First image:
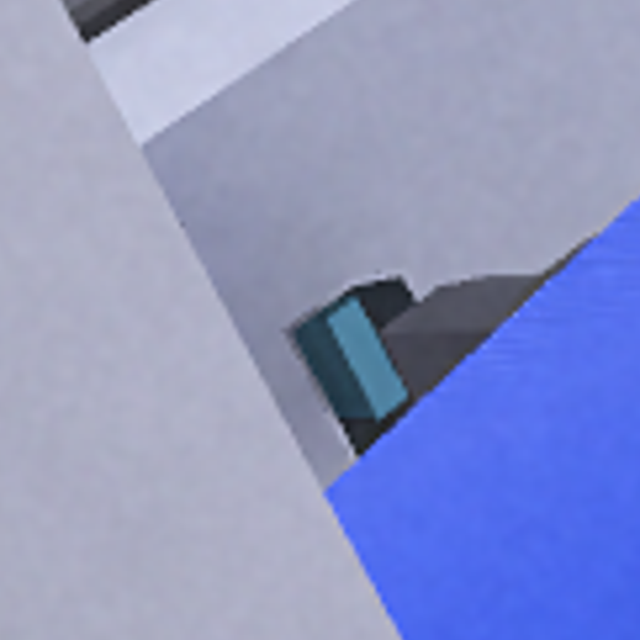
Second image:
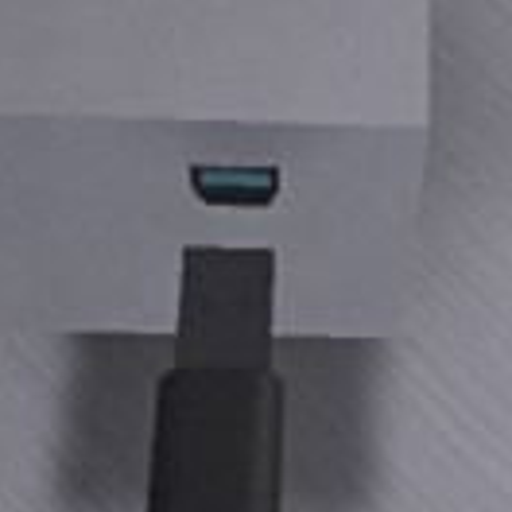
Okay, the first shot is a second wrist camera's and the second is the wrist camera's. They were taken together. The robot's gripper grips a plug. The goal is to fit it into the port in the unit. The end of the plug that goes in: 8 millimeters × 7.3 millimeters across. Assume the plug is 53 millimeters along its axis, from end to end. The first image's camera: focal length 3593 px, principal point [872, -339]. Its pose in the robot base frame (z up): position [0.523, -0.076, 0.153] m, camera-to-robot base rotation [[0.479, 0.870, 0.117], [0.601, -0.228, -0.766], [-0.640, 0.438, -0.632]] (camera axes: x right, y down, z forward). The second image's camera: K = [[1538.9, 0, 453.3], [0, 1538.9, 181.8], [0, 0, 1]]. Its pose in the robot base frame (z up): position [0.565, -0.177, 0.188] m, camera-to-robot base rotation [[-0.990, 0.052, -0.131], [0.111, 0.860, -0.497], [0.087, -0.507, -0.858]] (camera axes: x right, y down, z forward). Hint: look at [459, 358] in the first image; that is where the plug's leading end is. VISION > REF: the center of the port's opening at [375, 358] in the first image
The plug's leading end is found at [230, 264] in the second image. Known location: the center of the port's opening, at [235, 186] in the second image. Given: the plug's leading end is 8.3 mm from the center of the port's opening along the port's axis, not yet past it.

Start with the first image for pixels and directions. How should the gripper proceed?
It's lined up and straight, so slide it straight in.
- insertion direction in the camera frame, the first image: [-0.64, 0.15, 0.75]
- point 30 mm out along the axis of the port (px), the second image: [216, 496]
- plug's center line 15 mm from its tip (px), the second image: [220, 420]
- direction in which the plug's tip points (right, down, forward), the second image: [-0.02, -0.86, 0.50]
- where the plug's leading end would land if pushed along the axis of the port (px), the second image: [235, 186]
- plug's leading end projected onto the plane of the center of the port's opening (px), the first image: [375, 358]
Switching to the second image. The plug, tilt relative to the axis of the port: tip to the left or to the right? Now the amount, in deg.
0°
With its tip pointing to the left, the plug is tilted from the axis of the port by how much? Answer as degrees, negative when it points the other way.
0
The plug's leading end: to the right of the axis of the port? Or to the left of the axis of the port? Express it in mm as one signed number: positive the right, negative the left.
0.0
